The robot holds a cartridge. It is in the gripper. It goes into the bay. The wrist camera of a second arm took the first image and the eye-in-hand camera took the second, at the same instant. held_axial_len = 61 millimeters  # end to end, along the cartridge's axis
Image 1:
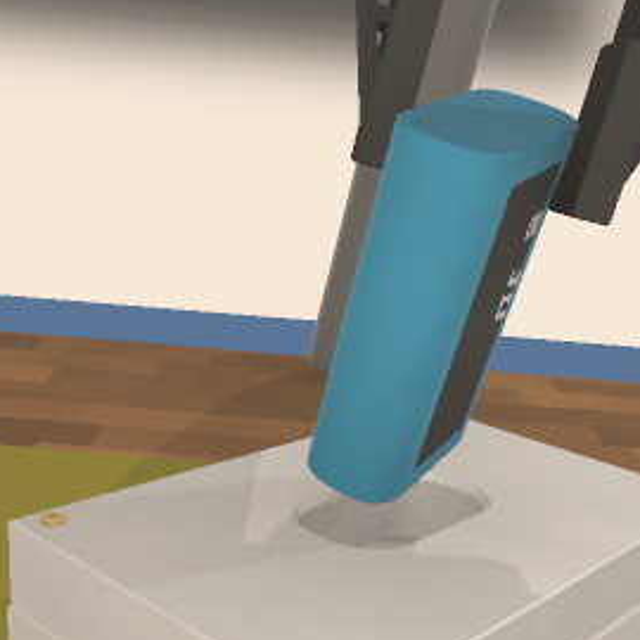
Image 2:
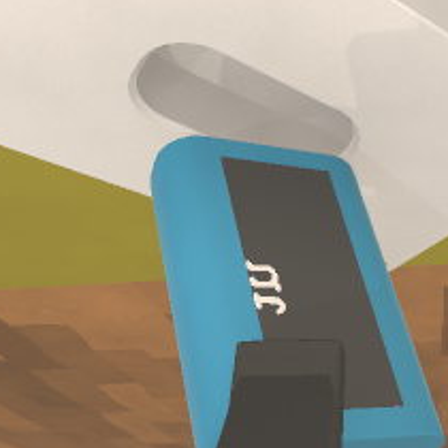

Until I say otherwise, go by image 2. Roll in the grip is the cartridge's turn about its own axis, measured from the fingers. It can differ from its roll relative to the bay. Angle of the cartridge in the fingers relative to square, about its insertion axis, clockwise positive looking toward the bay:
+29°

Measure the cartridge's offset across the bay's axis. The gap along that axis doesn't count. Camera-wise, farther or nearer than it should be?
Farther

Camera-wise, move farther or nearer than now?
Nearer

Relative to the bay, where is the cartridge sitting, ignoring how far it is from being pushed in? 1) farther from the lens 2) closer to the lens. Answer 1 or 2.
1

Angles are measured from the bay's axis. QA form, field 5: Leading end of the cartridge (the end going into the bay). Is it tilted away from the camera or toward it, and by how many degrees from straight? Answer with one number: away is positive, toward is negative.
10°

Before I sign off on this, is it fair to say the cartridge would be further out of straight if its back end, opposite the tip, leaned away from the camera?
No

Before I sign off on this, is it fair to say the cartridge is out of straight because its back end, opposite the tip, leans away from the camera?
No

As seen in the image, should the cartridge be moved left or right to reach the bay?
Left

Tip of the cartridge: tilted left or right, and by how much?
Left by 12°

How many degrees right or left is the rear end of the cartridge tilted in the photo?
12° right.

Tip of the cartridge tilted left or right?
Left

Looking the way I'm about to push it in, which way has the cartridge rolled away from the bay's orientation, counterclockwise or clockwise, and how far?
Counterclockwise, 12°.
